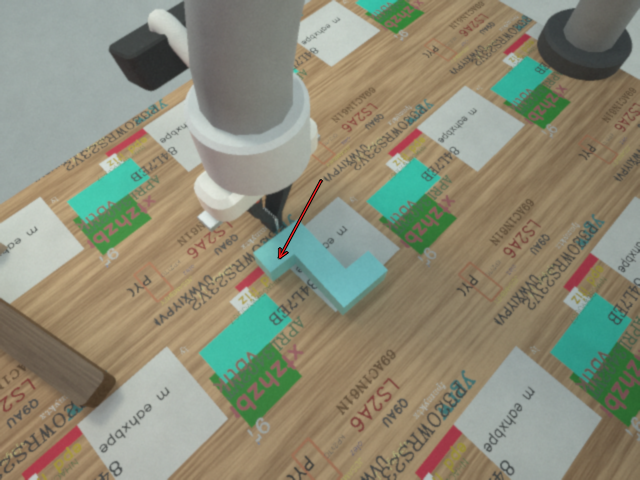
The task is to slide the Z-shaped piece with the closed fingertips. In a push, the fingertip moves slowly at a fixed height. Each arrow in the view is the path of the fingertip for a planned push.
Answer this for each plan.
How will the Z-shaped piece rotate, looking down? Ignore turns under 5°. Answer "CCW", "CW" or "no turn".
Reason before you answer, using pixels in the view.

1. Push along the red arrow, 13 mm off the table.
Center of mass: [319, 266]
Path: [321, 180] to [279, 257]
Looking along the push, its line passes 32 mm right of the center of mass.
Pushing on the right turns it counterclockwise.
Answer: CCW
